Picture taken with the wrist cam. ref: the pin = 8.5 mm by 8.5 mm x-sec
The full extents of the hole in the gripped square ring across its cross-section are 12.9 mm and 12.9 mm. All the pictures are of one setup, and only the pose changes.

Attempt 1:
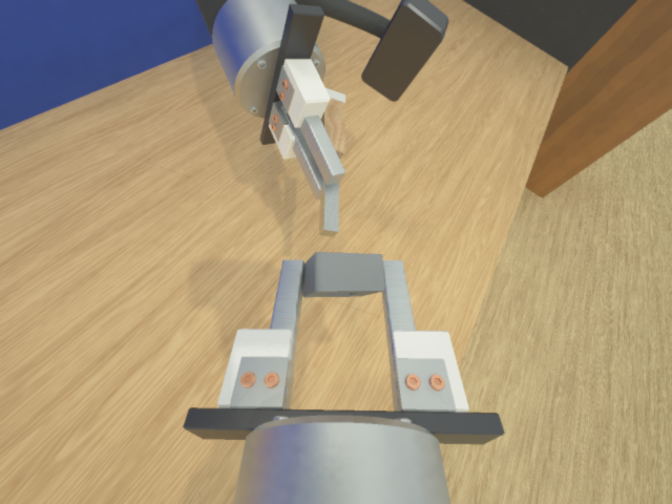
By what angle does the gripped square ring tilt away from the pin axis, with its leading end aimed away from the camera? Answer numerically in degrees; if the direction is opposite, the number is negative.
-6
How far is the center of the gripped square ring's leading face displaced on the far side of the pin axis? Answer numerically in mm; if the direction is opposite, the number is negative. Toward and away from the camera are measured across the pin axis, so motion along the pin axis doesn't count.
-13
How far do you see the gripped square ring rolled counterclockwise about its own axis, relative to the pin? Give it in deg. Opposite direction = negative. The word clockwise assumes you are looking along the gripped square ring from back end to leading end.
6
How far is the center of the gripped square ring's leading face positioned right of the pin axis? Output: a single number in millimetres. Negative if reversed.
6
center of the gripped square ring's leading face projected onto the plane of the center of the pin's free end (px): x=340, y=223
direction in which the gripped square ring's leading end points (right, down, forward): [-0.04, -0.97, 0.23]

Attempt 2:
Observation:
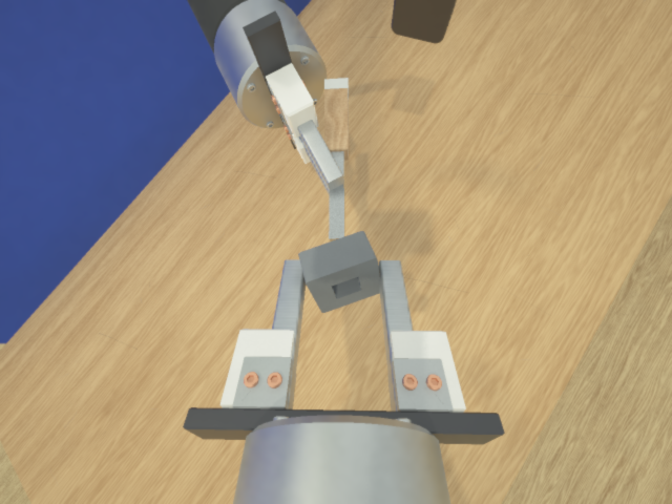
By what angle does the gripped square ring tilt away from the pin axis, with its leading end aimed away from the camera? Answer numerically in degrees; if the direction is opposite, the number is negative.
29
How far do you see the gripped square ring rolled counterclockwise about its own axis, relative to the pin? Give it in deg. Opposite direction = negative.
3
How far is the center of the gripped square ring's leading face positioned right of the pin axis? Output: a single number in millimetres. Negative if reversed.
0
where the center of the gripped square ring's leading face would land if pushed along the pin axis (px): x=337, y=233
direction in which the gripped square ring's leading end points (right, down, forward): [-0.27, -0.75, 0.60]

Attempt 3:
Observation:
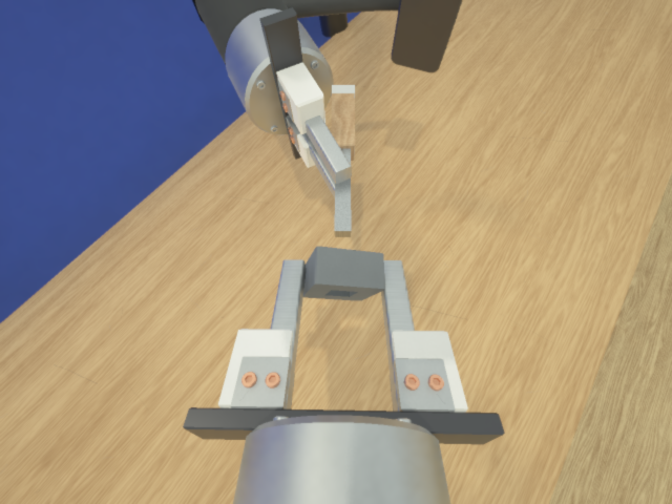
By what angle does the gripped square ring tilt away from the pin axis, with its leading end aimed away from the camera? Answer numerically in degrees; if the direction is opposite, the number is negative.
0
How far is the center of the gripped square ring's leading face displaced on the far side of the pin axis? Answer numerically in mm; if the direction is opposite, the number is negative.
-3
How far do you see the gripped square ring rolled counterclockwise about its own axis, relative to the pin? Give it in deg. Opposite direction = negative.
-17
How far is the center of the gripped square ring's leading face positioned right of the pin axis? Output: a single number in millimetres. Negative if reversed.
-1
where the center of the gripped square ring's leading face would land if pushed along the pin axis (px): x=341, y=231
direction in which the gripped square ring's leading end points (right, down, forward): [0.01, -0.94, 0.34]

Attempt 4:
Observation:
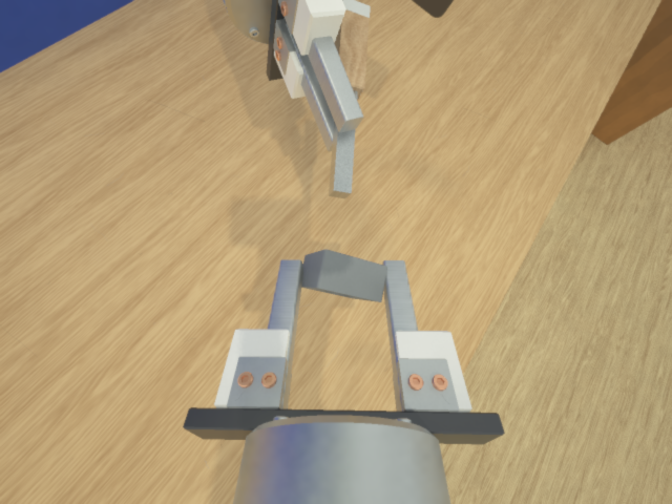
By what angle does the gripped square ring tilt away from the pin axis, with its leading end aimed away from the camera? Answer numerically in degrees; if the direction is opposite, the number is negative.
2
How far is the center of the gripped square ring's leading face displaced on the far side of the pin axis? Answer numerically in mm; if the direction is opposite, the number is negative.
13
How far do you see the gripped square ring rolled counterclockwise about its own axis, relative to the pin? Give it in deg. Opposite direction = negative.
-6
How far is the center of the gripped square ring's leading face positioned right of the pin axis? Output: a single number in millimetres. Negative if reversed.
4
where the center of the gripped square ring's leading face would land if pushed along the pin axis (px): x=347, y=203
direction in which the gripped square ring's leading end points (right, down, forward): [0.20, -0.96, 0.18]

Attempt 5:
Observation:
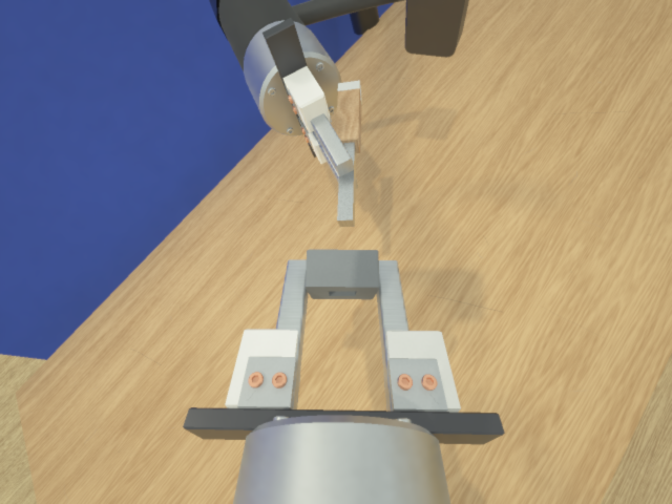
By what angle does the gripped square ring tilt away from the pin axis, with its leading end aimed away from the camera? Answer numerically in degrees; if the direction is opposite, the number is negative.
-1
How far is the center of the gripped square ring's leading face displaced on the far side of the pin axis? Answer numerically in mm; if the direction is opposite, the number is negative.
-9
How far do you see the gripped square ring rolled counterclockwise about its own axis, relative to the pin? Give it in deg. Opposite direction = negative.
-10
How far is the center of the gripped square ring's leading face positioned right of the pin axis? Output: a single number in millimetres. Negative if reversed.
-1
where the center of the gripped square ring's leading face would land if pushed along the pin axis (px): x=344, y=216
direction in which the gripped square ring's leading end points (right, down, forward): [0.01, -0.95, 0.32]

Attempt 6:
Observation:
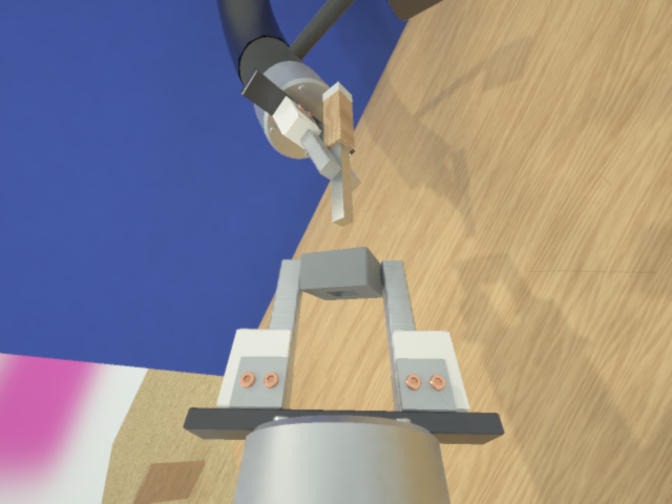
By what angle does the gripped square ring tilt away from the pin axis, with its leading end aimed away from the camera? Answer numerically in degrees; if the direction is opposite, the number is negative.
-2
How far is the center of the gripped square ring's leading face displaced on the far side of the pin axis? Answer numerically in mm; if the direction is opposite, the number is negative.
-10
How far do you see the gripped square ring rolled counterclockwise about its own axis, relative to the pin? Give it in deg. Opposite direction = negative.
-20
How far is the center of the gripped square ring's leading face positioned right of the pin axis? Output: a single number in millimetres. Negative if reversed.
0
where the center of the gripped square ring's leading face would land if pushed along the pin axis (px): x=341, y=213
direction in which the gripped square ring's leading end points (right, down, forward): [0.01, -0.95, 0.32]

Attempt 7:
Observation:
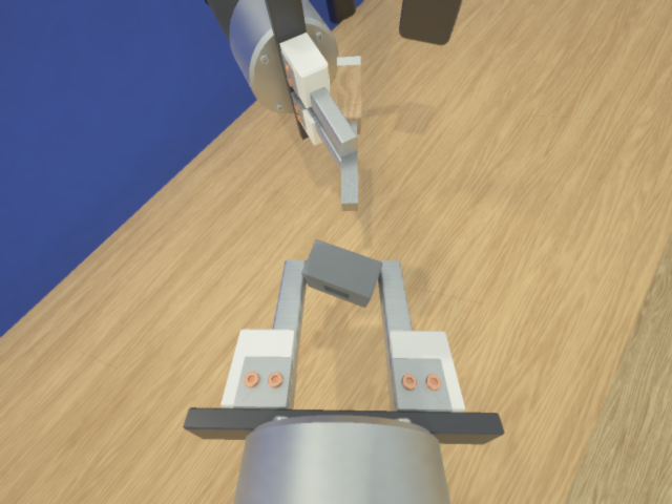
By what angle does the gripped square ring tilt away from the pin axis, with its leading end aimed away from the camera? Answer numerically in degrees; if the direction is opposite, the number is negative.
0
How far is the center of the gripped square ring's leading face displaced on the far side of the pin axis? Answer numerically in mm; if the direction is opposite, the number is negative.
4
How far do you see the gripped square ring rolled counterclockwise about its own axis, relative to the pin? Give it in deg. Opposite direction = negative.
-3
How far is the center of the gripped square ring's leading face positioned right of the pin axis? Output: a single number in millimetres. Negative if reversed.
-1
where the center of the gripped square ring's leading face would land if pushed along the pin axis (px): x=348, y=210
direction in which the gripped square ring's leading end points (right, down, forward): [0.36, -0.89, 0.28]

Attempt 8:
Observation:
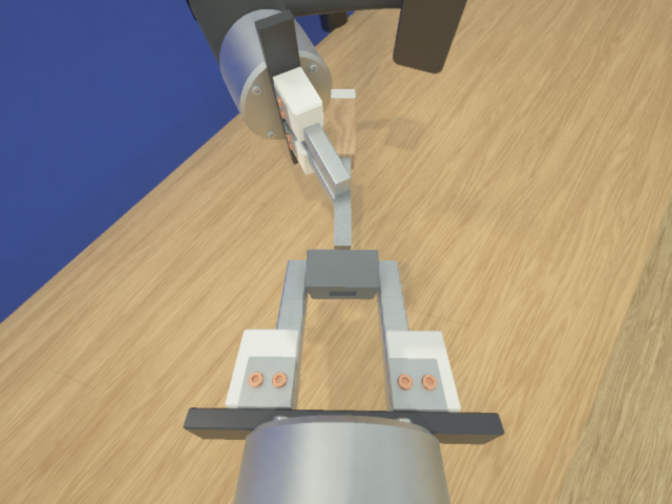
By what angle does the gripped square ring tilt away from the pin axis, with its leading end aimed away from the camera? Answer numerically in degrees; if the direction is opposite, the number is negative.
0
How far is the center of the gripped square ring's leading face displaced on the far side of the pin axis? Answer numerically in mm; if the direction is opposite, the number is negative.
0
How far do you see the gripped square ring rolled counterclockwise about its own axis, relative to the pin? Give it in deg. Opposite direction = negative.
0
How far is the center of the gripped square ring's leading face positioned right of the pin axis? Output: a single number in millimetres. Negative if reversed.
0
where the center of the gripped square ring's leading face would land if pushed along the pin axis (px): x=342, y=248
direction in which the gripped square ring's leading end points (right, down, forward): [0.01, -0.95, 0.32]
